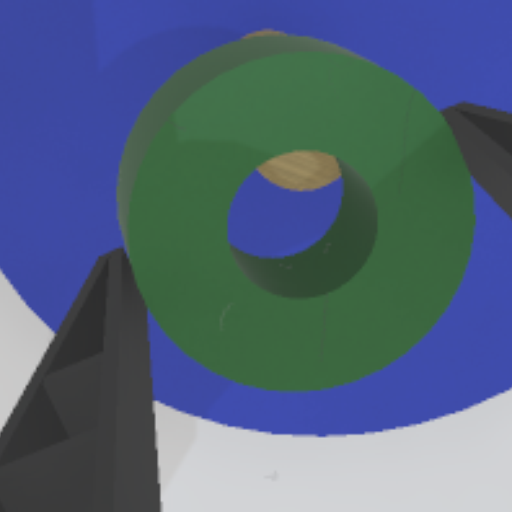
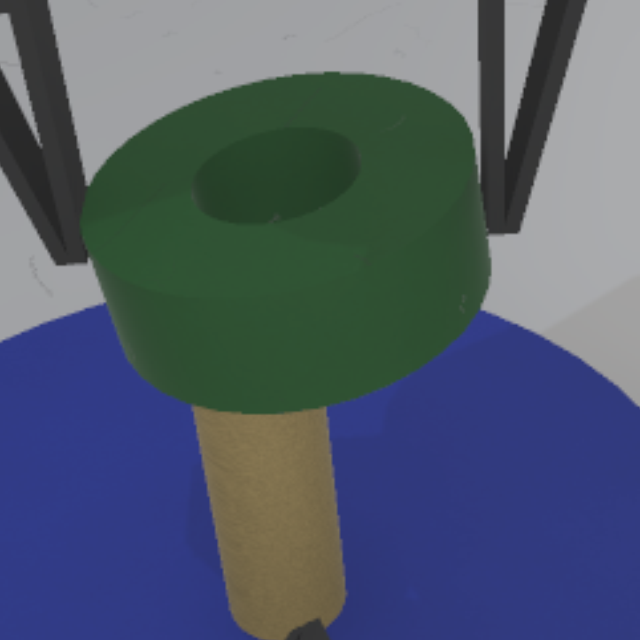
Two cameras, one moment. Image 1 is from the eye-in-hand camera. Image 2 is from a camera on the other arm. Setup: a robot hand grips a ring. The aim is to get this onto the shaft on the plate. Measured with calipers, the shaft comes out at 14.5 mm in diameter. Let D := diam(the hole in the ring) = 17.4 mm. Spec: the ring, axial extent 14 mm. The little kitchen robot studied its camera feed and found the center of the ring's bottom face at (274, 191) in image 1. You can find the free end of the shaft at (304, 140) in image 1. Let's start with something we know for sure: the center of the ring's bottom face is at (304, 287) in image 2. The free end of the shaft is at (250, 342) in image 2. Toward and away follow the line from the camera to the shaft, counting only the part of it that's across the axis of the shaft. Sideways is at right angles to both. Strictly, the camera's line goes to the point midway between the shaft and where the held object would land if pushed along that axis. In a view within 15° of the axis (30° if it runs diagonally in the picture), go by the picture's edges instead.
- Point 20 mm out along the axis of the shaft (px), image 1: (332, 189)
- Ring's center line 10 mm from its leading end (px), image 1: (293, 214)
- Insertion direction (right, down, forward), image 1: [0.04, -0.19, 0.98]
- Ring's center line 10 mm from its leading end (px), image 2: (285, 209)
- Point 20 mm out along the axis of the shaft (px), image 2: (227, 183)
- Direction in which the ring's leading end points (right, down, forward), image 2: [0.16, 0.77, 0.62]
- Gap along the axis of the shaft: 4.6 mm
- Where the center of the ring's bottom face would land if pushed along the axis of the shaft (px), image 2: (307, 321)
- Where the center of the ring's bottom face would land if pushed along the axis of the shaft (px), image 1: (270, 180)

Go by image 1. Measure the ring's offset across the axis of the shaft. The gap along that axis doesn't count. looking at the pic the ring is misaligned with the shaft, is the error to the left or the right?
to the left

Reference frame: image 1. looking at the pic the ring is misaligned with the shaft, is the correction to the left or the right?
to the right

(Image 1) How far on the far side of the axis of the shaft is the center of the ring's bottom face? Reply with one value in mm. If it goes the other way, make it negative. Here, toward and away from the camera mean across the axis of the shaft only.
2.9

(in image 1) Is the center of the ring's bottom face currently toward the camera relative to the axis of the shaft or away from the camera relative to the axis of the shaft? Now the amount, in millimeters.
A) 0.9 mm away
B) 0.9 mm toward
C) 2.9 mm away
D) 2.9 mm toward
C

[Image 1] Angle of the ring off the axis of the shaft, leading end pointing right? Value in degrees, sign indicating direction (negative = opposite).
-6

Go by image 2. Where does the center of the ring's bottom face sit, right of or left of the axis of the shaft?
Right

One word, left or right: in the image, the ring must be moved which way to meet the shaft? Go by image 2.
left
